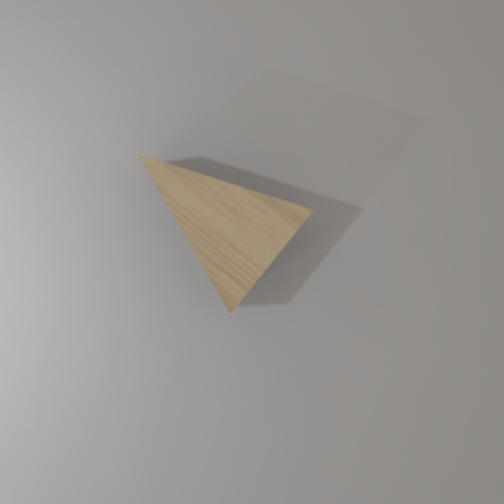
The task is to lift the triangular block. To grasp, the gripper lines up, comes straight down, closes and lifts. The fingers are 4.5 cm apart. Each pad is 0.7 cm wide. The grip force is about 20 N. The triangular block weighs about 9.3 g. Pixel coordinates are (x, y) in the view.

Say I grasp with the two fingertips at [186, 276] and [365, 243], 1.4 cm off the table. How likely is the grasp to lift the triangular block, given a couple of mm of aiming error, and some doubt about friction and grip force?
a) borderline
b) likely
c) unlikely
a
